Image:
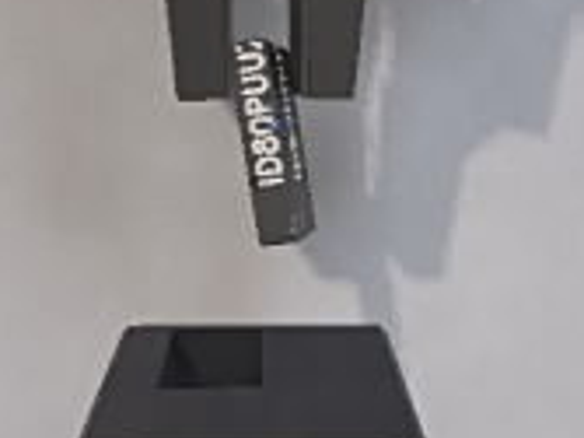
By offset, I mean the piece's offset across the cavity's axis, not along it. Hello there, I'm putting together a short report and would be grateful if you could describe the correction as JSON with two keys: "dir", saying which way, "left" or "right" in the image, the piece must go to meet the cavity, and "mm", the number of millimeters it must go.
{"dir": "left", "mm": 10.0}
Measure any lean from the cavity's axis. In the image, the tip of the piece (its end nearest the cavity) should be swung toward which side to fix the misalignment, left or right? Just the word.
left
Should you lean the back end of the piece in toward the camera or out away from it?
toward
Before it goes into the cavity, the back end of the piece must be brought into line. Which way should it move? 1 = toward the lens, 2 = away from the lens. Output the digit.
1
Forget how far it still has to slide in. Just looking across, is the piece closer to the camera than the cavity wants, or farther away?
farther away
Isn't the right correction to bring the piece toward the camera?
Yes
